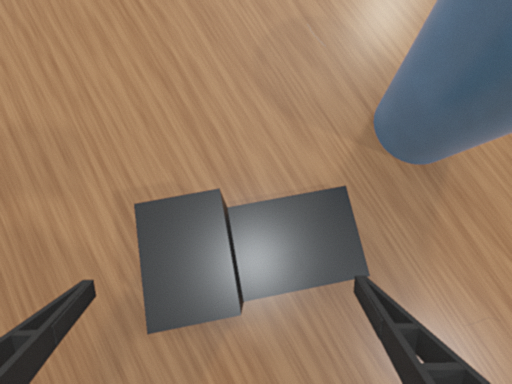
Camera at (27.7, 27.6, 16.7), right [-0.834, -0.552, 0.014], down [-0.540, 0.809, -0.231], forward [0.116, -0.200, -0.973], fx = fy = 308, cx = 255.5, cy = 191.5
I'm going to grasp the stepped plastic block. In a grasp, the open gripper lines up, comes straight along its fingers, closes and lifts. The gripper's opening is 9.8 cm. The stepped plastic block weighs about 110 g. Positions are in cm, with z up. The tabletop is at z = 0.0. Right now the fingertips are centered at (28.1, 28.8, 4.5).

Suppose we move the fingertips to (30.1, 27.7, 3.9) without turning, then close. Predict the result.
It's held firmly, and lifts cleanly.
